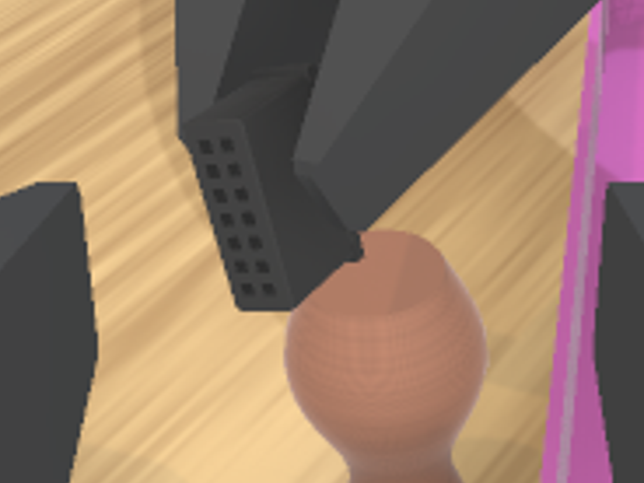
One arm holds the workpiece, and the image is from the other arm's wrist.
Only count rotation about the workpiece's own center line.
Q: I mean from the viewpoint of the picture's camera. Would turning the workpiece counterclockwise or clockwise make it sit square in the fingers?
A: clockwise
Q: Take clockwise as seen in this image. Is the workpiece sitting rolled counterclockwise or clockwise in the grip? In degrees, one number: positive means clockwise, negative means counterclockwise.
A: -14
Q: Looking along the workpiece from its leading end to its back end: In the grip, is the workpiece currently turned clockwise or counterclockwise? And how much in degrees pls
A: counterclockwise, 14°
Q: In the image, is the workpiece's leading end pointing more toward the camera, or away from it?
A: toward
